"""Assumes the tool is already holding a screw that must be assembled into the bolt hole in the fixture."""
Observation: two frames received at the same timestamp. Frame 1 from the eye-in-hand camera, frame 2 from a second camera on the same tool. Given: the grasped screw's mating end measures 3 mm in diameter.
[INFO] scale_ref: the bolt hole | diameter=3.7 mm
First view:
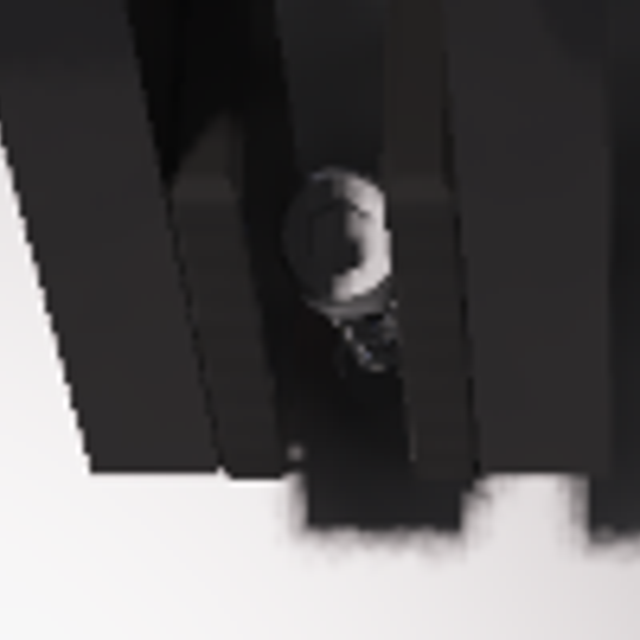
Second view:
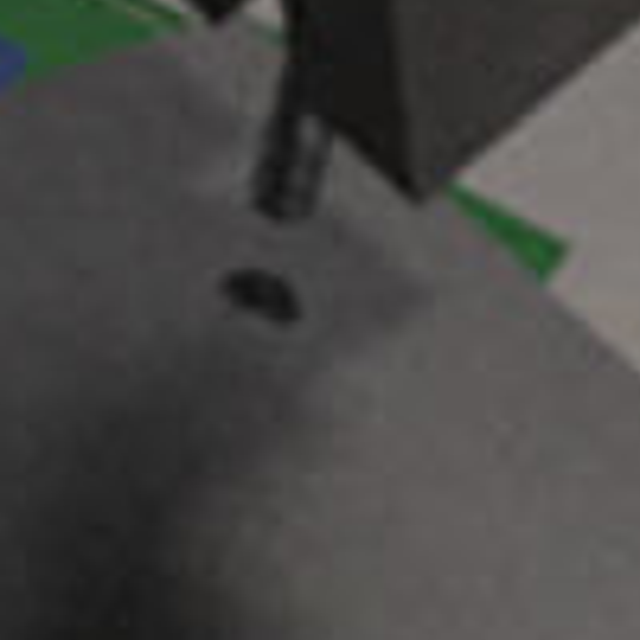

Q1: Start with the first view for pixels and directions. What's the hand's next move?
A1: It's lined up and straight, so push it straight in.
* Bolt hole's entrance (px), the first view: (381, 360)
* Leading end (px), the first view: (379, 333)
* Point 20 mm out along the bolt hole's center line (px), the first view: (337, 256)
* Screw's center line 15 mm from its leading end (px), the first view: (346, 251)
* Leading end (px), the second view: (279, 203)
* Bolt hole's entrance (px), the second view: (260, 298)
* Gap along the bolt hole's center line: 5 mm
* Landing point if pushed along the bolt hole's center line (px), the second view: (253, 294)
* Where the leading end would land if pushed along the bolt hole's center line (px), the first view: (388, 357)
